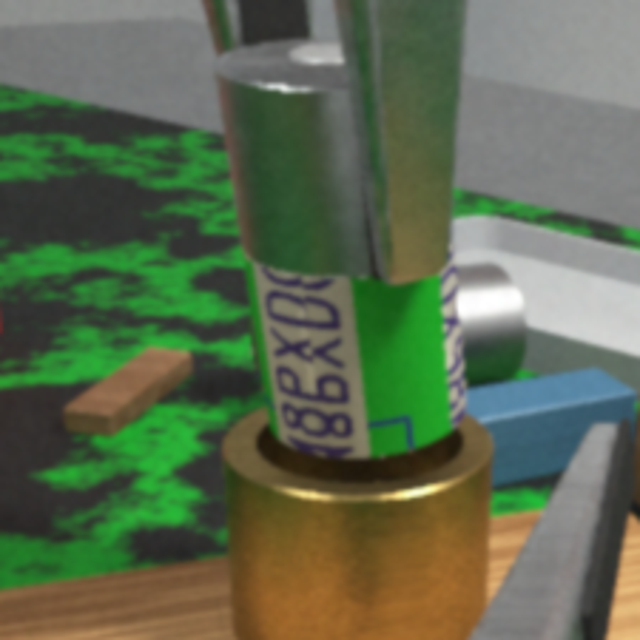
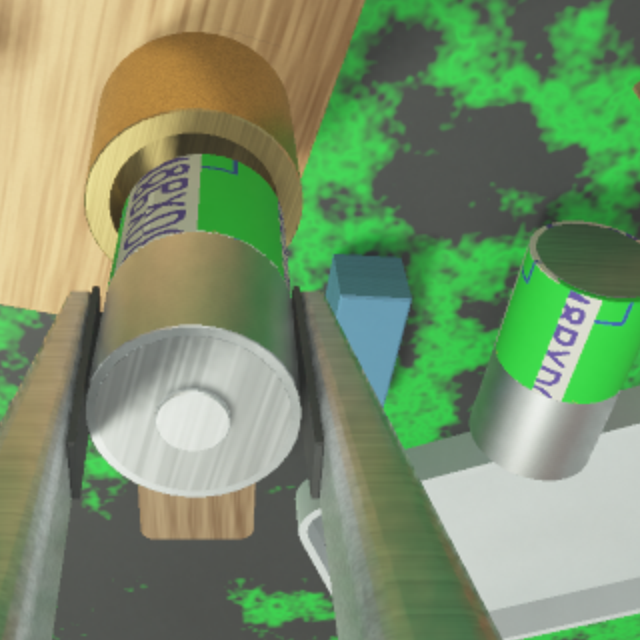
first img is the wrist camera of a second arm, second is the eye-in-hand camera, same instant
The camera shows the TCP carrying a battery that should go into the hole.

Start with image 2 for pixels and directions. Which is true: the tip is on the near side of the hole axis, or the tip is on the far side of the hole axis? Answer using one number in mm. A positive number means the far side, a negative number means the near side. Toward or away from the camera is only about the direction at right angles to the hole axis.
2
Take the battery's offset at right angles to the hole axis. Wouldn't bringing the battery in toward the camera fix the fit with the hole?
Yes
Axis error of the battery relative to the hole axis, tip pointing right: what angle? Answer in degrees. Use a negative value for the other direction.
2
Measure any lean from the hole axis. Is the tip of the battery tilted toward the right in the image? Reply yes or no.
yes
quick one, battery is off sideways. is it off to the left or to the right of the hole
to the right
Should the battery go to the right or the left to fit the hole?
It should go to the left.
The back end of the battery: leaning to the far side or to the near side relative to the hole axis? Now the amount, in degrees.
Near side, 7°
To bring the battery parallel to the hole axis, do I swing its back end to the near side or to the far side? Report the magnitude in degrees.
Far side, 7°
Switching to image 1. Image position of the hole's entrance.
[362, 439]
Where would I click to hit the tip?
[369, 412]
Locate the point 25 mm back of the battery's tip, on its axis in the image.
[355, 280]
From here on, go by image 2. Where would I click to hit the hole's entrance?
[193, 207]
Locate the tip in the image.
[202, 228]
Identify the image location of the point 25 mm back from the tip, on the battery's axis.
[199, 293]
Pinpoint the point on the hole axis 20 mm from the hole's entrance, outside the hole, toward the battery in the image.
[193, 266]
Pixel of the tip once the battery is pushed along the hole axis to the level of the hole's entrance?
[202, 217]
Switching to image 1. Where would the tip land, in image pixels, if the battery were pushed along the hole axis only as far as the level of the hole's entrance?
[369, 432]
